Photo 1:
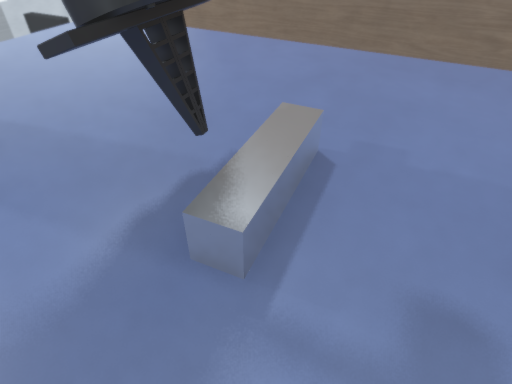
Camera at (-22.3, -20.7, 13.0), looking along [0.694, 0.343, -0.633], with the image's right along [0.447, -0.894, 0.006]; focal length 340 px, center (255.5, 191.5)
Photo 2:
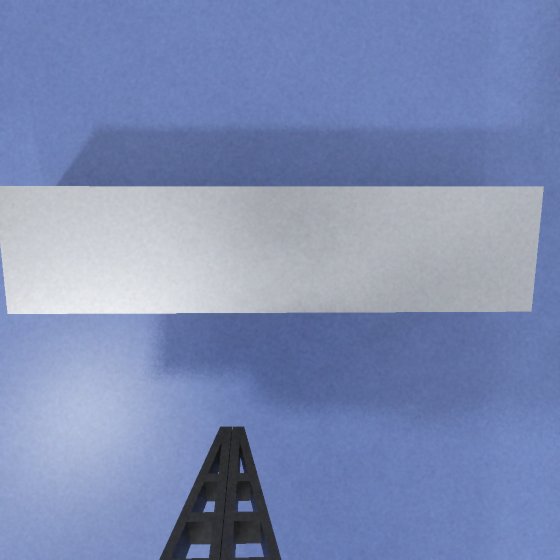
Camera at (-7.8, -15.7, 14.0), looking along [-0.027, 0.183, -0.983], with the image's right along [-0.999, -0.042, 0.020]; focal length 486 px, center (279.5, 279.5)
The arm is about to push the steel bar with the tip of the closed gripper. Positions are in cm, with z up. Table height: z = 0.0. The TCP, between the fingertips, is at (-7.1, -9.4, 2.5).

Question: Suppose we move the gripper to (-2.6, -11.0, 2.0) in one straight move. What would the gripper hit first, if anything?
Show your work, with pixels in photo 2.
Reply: Path of the gripper's tip: (232, 434) to (62, 365)
Height above the table: 2.5 cm to 2.0 cm
Nothing is in the way.
Answer: Nothing
